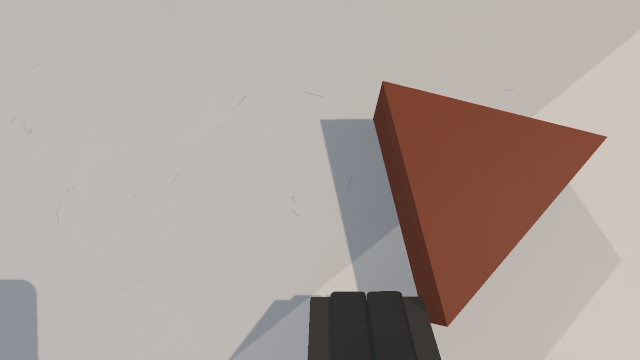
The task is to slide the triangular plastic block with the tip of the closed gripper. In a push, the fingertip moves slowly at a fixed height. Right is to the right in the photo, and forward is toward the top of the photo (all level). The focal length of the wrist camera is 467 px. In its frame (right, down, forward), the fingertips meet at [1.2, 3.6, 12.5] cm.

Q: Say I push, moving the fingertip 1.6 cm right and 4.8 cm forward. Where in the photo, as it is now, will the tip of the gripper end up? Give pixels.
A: [417, 144]

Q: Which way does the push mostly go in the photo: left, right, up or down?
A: up

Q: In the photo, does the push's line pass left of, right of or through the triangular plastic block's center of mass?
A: Left of it

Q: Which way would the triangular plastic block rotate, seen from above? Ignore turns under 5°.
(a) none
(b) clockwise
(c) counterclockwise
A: b

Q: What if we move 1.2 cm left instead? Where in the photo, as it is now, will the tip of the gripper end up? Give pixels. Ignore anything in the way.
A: [321, 316]

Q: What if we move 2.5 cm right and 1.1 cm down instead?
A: [449, 314]

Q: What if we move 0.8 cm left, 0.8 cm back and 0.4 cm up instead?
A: [334, 348]
